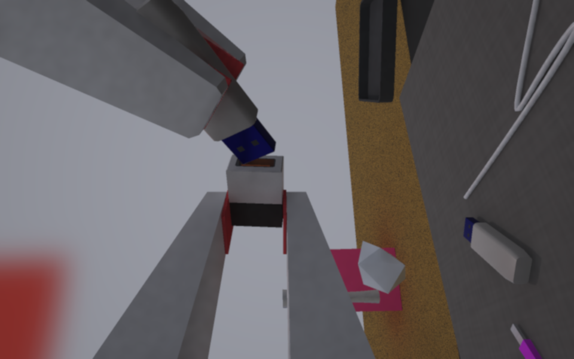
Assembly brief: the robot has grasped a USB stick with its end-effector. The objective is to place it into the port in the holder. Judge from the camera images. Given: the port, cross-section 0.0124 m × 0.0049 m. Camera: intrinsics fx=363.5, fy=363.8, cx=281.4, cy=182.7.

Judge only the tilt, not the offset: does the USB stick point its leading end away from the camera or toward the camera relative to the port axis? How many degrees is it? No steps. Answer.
away, 7 deg
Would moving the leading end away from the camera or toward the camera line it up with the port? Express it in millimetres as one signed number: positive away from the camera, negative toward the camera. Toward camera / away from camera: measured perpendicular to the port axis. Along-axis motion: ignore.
5.9
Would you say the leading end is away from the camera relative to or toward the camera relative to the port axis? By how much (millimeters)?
toward, 5.9 mm
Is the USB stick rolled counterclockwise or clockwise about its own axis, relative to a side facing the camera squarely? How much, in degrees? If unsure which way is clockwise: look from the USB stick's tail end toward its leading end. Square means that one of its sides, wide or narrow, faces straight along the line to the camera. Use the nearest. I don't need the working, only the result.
clockwise, 32 deg
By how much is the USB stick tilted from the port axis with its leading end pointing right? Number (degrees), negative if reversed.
32
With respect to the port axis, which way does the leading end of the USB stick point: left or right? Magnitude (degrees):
right, 32 deg
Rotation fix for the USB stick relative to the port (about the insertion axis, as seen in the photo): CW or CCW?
CCW
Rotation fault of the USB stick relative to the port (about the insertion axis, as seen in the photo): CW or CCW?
CW
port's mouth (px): [255, 162]
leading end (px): [259, 153]
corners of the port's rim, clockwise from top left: [238, 158], [274, 159], [273, 166], [235, 165]
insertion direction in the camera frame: [0.00, 0.83, 0.56]
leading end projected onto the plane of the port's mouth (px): [260, 171]
